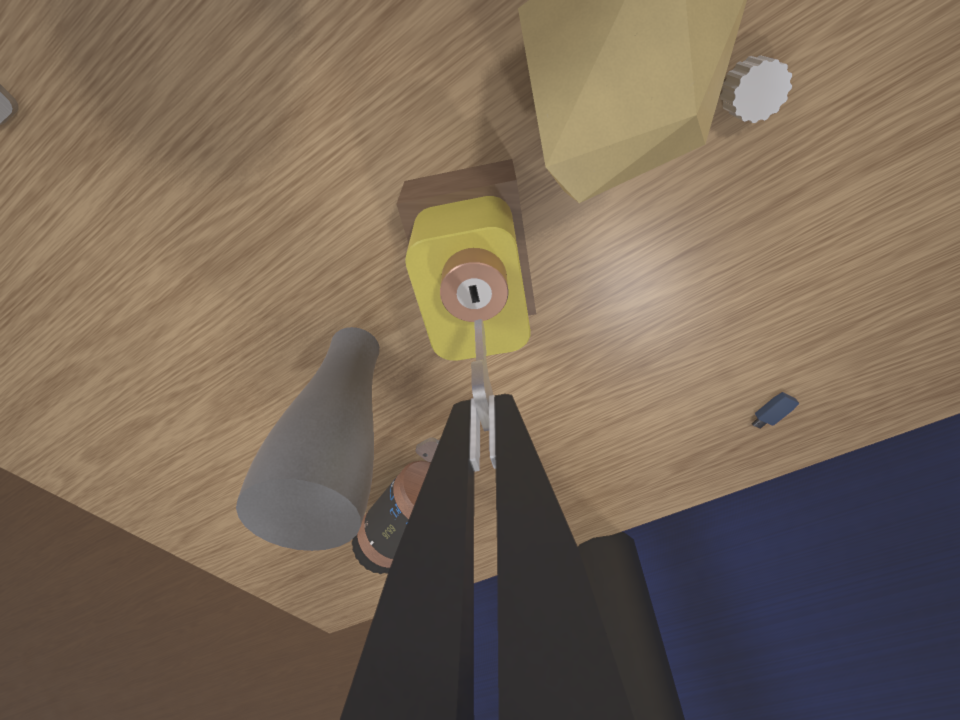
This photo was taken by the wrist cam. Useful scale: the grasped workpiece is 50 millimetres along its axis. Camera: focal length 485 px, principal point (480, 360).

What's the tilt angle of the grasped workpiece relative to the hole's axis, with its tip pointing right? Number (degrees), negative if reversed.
-1
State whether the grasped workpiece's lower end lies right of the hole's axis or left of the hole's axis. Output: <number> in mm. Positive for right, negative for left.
2.0
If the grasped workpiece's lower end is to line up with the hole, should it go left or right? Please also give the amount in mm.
2.0 mm left
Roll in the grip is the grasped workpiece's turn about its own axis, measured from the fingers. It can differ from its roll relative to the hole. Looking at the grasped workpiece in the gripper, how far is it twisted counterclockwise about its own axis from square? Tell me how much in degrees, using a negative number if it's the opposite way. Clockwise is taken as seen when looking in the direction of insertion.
0
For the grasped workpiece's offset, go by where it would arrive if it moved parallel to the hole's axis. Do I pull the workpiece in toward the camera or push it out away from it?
Pull it in toward the camera, 9.3 mm.
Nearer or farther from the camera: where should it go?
nearer
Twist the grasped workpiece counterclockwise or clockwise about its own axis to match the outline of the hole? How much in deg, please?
2° clockwise
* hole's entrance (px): (474, 294)
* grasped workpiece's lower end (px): (479, 323)
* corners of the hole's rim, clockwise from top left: (468, 285), (476, 284), (480, 301), (472, 303)
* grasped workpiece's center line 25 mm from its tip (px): (482, 363)
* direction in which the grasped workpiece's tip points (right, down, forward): [-0.03, -0.61, 0.79]
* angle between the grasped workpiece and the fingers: 2°
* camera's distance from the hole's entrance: 18.5 cm
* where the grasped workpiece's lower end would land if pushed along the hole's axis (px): (479, 314)
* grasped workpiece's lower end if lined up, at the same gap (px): (474, 302)
